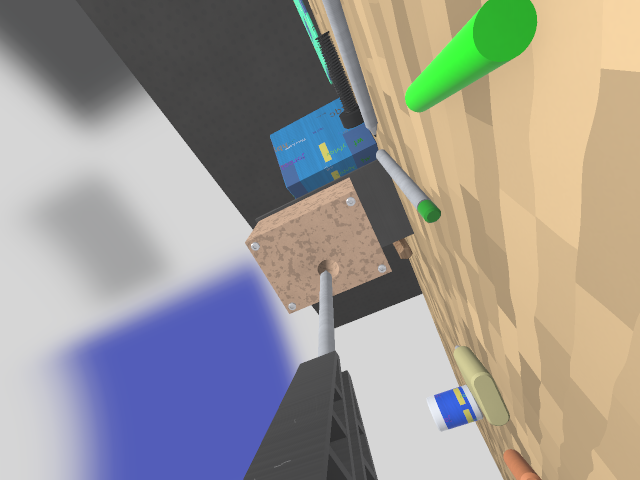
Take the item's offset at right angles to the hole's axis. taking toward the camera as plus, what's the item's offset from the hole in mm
+2.8 mm
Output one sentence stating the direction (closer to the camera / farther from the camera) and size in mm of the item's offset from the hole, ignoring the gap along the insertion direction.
The item is 2.8 mm closer to the camera.
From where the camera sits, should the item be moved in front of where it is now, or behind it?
behind
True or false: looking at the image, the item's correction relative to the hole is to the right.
True
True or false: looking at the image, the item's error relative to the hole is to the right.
False
